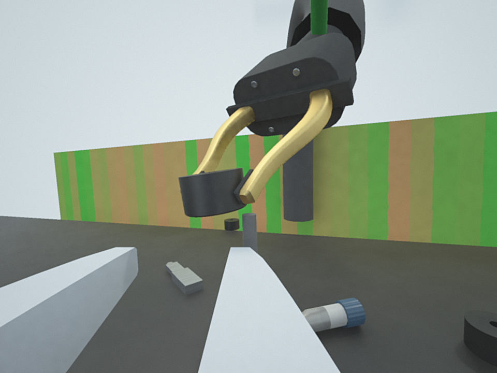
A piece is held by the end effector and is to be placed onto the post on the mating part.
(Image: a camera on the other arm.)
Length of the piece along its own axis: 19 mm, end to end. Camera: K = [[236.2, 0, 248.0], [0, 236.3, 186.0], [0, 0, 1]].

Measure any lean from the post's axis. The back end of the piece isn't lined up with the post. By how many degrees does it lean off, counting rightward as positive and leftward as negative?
-6°
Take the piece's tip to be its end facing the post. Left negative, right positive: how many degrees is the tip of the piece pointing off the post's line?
6°
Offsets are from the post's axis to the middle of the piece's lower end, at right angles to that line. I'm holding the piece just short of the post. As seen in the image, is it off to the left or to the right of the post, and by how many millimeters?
To the left, 16.3 mm
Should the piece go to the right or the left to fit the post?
It should go to the right.
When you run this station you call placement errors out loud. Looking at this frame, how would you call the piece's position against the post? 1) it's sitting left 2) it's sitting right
1
